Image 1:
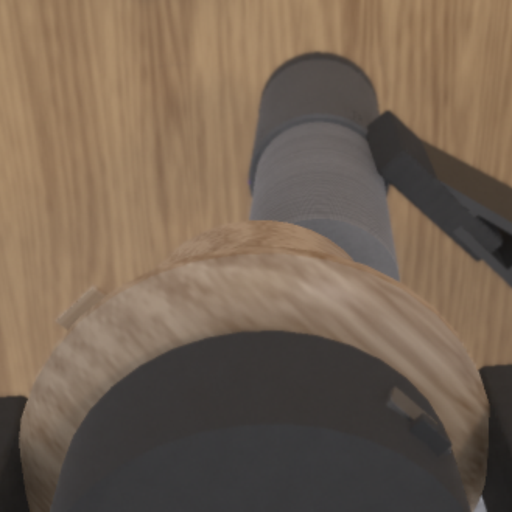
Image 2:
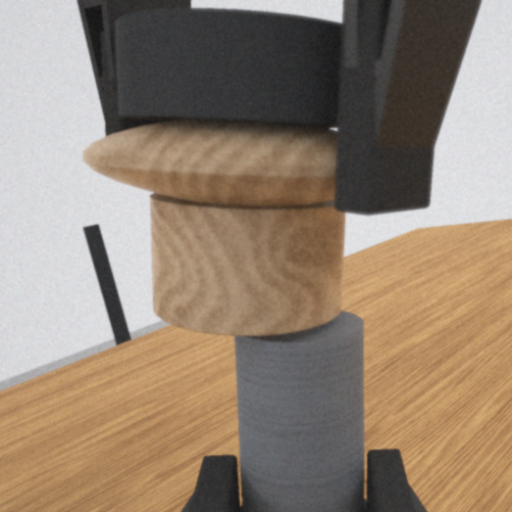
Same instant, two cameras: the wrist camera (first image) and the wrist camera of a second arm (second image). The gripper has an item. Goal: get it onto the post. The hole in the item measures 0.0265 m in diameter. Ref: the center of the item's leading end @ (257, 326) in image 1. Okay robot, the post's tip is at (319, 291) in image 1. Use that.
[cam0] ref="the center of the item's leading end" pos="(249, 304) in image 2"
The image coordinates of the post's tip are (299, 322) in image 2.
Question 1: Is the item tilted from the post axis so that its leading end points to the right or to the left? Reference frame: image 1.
Left
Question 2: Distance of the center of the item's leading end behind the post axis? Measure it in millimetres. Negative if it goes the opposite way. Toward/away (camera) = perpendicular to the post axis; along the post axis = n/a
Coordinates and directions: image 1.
5
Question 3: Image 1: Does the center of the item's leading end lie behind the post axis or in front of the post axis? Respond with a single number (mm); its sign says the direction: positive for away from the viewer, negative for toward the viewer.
5
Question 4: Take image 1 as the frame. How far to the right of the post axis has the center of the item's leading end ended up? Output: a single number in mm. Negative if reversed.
-9
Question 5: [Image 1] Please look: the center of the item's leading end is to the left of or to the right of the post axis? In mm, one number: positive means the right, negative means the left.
-9
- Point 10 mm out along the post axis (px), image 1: (320, 328)
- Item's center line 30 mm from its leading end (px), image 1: (260, 468)
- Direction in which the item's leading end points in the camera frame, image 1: [-0.08, -0.33, 0.94]
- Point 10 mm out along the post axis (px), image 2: (298, 272)
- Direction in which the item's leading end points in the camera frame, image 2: [-0.04, 0.98, 0.22]
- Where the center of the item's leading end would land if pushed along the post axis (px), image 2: (250, 319)
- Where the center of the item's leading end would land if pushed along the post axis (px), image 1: (258, 315)
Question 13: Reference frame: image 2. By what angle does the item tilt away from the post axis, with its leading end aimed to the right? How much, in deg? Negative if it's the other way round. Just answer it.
-3
